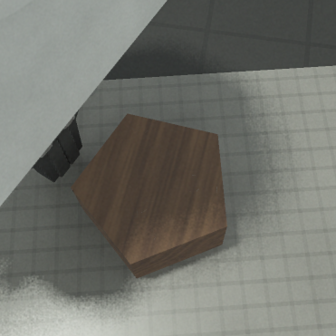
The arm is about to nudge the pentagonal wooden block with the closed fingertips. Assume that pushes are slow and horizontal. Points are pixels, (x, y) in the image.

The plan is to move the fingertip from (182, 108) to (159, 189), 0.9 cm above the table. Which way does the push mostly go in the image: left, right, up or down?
down

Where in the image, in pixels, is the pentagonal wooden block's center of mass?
(156, 194)

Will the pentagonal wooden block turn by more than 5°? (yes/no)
no
